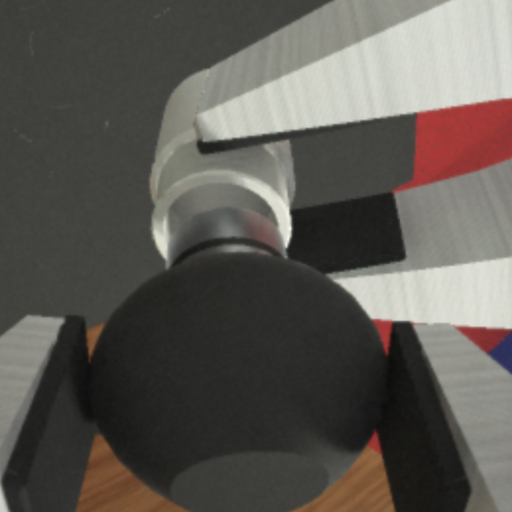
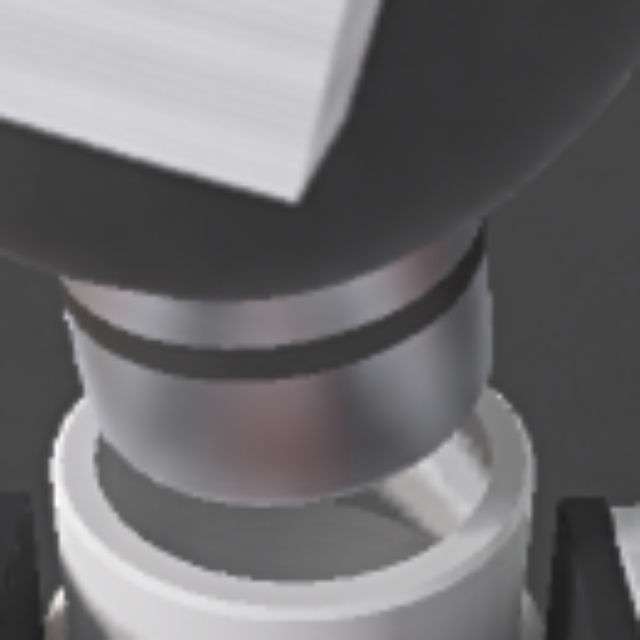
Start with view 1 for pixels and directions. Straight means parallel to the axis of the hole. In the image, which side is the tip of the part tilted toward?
Left

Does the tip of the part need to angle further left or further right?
Further right

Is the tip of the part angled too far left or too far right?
Too far left

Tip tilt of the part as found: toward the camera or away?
As found, the tip is tilted 5° toward the camera.

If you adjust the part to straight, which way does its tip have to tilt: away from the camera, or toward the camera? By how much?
Away from the camera, 5 degrees

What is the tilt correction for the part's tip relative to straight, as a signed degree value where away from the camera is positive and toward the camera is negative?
+5°

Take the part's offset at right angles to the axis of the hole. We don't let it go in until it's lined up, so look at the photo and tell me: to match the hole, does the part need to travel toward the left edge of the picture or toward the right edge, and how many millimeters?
Toward the left edge, 0.8 mm
